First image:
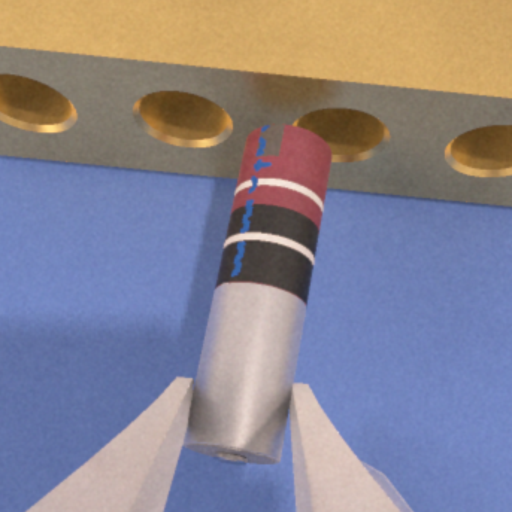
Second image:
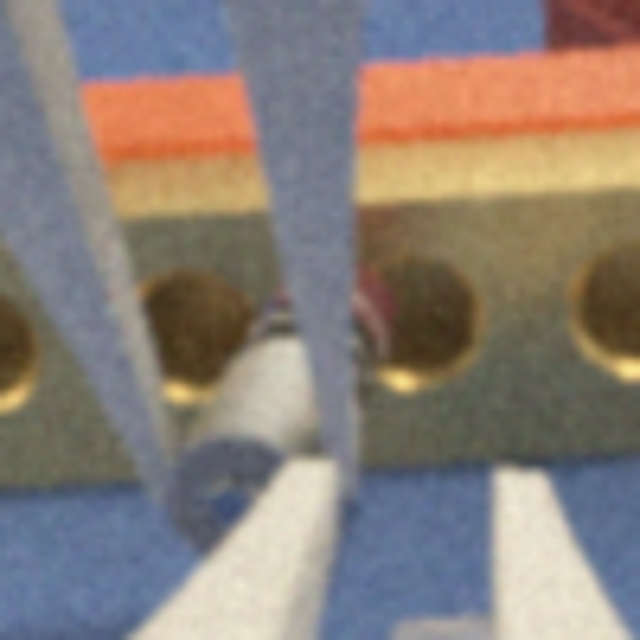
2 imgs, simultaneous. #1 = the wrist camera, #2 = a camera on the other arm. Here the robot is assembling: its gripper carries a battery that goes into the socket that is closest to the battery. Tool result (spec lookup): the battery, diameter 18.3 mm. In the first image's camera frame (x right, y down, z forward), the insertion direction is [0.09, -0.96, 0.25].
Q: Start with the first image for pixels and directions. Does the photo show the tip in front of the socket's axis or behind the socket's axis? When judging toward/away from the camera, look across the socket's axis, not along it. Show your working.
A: The first image: tip at (289, 149), socket at (339, 136)
The second image: tip at (336, 313), socket at (414, 322)
Let g be the gap along the axis, d the offset away from the first image's camera, and s the offset to the right in the first image
s ≈ -10.5 mm
In the first image it looks 3.0 mm out along the axis: 0.85 g + 0.52 d + 0.02 s = 3.0
In the second image it looks 0.7 mm out along the axis: 0.38 g + 0.89 d - 0.27 s = 0.7
Solving: g = 7.1 mm, d = -5.4 mm
Answer: In front

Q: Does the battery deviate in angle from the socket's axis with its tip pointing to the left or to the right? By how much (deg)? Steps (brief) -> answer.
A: Tip at (289, 149)
50 mm back along its center line: (245, 377)
If it were straight, that would be at (266, 381)
The difference has a component of 20.7 px to the left
At about 5.24 px/mm, that's 20.7 / 5.24 = 4.0 mm
Its rear end leans asin(4.0 / 50) = 5° that way, so its tip points to the right
Answer: 5 deg right

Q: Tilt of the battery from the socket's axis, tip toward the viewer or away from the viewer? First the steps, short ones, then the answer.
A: Tip at (289, 149)
50 mm back along its center line: (245, 377)
If it were straight, that would be at (266, 381)
The difference has a component of 1.6 px toward the viewer
At about 1.13 px/mm, that's 1.6 / 1.13 = 1.4 mm
Its rear end leans asin(1.4 / 50) = 2° that way, so its tip points away from the viewer
Answer: Away

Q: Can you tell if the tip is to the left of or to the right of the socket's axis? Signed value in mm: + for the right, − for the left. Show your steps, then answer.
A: Tip at (289, 149), socket at (339, 136)
Gap along the axis ≈ 7.1 mm
Pushed straight in, it lands at (292, 119)
Its miss has a component of 49.0 px to the left
Scale that way ≈ 4.65 px/mm
Offset = 49.0 / 4.65 = 10.5 mm
Answer: -10.5
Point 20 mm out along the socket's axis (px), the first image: (333, 220)
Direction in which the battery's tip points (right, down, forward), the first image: [0.17, -0.95, 0.27]
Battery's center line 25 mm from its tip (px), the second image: (303, 376)
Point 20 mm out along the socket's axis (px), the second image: (405, 374)
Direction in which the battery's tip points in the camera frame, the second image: [0.10, -0.38, 0.92]
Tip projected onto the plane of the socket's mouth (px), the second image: (340, 296)
